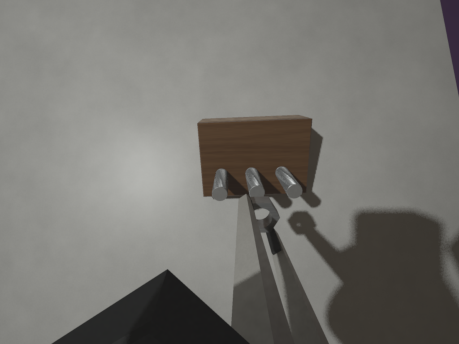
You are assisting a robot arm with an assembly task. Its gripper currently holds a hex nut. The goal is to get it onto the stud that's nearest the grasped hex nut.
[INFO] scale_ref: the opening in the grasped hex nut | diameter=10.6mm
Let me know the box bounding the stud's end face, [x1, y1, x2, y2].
[249, 185, 264, 199]

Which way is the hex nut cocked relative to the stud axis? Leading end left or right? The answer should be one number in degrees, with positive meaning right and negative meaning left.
1

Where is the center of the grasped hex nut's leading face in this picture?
(259, 210)

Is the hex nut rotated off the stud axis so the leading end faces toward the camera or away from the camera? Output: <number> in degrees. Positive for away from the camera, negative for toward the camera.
2

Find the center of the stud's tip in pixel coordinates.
(257, 192)

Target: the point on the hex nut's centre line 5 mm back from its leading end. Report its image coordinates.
(260, 214)

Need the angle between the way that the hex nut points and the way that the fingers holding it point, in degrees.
5°

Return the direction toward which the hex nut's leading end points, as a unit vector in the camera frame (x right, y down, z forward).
[0.03, -0.29, 0.96]

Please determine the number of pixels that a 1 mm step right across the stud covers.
1.6

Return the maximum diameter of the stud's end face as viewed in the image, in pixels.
16 px

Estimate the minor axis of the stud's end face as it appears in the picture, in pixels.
14 px

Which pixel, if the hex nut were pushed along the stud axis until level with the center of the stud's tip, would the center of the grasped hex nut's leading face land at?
(255, 194)

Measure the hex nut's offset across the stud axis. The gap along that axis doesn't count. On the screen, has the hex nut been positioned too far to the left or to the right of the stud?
It has been positioned too far to the left.

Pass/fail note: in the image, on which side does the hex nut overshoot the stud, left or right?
Left

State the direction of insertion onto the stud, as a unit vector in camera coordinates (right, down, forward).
[0.00, -0.32, 0.95]
